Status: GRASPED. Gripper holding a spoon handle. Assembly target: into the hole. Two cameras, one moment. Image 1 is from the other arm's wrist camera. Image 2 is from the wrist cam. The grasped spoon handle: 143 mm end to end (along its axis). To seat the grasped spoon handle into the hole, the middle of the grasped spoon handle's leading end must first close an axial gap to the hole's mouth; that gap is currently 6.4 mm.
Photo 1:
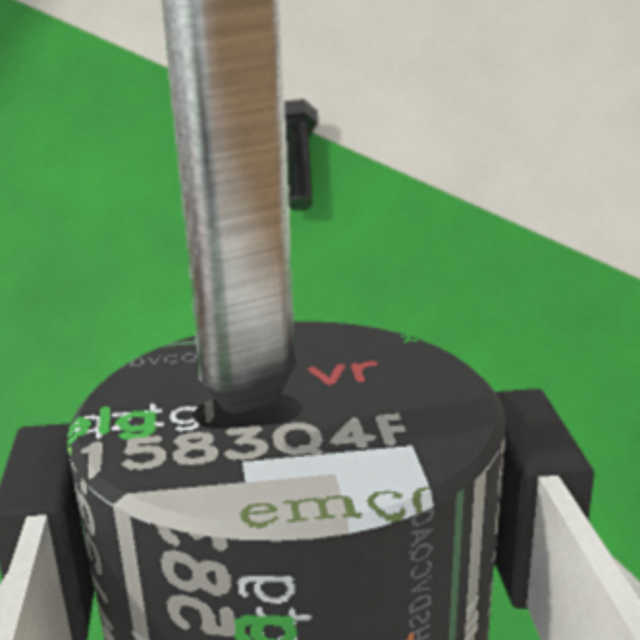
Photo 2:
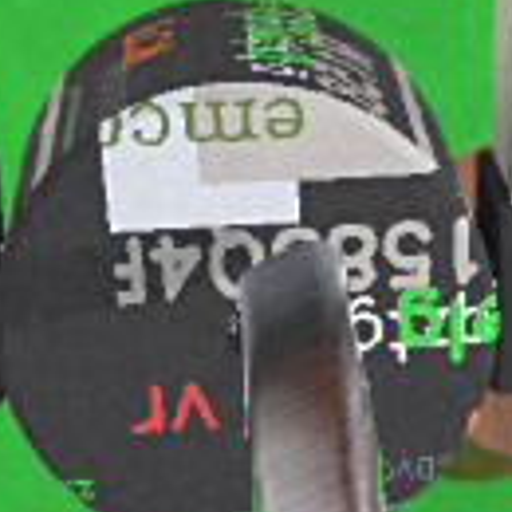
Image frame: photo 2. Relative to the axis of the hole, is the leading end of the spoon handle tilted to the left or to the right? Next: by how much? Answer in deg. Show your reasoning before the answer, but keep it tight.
Leading end at (289, 264)
50 mm back along its center line: (315, 468)
If it were straight, that would be at (315, 468)
The difference has a component of 0.0 px to the left
At about 12.02 px/mm, that's 0.0 / 12.02 = 0.0 mm
Its tail end leans asin(0.0 / 50) = 0° that way
Answer: 0°
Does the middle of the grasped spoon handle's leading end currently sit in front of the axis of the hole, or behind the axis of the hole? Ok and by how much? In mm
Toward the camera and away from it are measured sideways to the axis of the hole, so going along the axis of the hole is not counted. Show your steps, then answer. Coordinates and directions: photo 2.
Photo 2: leading end at (289, 264), hole at (292, 332)
Photo 1: leading end at (250, 402), hole at (247, 411)
Let g be the gap along the axis, d the offset away from photo 2's camera, and s the offset to the right in photo 2
s ≈ 0.5 mm
In photo 2 it looks -6.8 mm out along the axis: 0.36 g + 0.93 d = -6.8
In photo 1 it looks 1.0 mm out along the axis: 0.88 g + 0.47 d - 0.05 s = 1.0
Solving: g = 6.4 mm, d = -9.8 mm
Answer: in front, 9.8 mm
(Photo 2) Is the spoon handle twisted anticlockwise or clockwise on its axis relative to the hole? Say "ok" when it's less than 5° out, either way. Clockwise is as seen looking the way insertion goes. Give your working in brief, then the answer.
Across its leading end, its midline runs from (259, 278) to (319, 251)
Matched to the hole, that would run from (256, 266) to (322, 262)
So it's rolled about 22° anticlockwise
Answer: anticlockwise
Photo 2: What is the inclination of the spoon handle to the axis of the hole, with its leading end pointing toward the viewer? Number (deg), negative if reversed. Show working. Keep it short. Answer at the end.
Leading end at (289, 264)
50 mm back along its center line: (315, 468)
If it were straight, that would be at (315, 468)
The difference has a component of 0.0 px away from the viewer
At about 10.96 px/mm, that's 0.0 / 10.96 = 0.0 mm
Its tail end leans asin(0.0 / 50) = 0° that way
Answer: 0
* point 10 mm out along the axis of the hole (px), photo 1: (242, 337)
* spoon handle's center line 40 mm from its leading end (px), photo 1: (222, 21)
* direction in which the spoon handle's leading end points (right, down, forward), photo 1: [0.05, 0.84, 0.55]
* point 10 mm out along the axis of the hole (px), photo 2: (296, 367)
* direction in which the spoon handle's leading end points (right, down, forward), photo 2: [-0.10, -0.51, 0.85]
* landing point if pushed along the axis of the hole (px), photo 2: (286, 244)
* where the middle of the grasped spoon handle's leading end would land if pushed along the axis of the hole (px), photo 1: (254, 450)
